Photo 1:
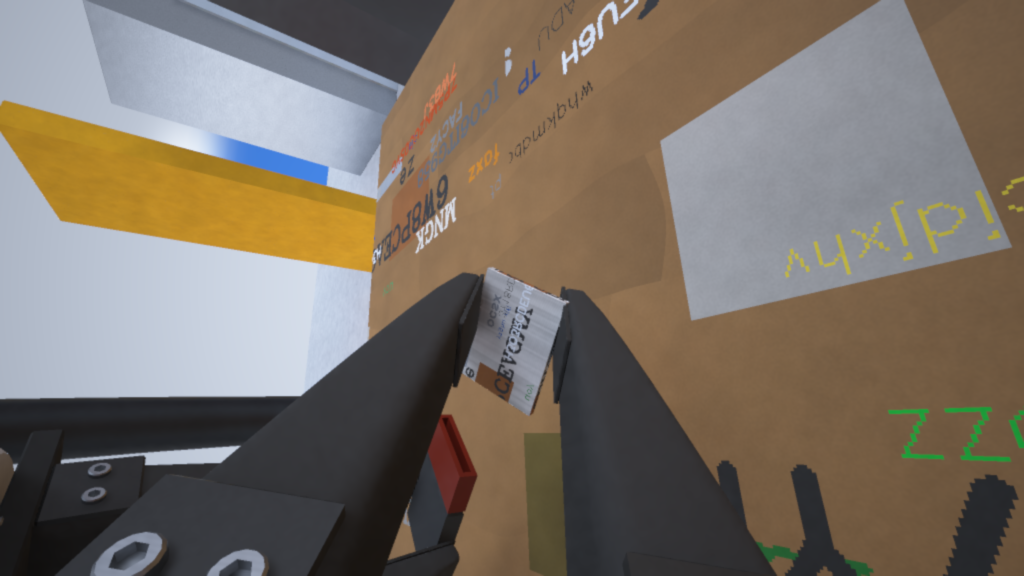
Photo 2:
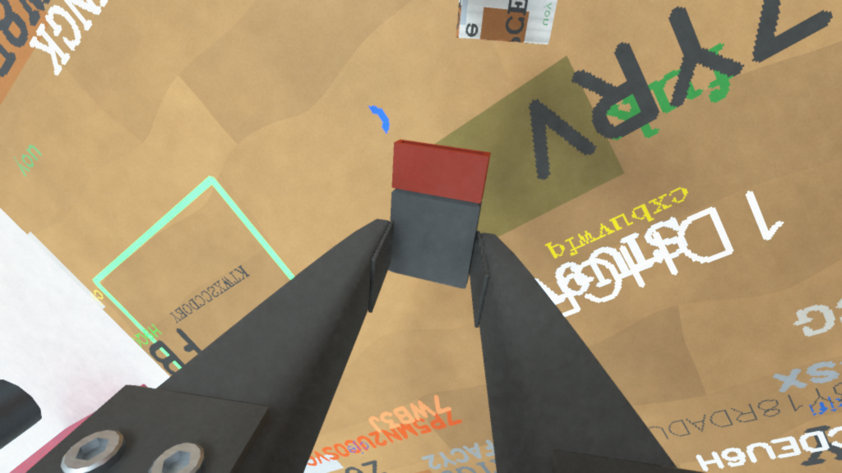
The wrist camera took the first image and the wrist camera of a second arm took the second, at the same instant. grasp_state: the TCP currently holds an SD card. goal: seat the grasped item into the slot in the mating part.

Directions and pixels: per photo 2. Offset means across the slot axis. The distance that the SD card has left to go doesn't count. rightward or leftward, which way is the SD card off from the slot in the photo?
rightward
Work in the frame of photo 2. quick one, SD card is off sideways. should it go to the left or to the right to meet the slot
to the left
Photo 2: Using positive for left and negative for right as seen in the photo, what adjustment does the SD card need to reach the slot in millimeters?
+12.1 mm
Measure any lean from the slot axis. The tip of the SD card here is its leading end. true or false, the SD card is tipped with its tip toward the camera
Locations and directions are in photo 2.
false
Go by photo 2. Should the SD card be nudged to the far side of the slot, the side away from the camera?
Yes
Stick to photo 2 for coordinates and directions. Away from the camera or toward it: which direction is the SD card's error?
Toward the camera.
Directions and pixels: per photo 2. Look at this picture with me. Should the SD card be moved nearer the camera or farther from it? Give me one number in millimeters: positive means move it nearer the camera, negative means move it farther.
-1.4 mm
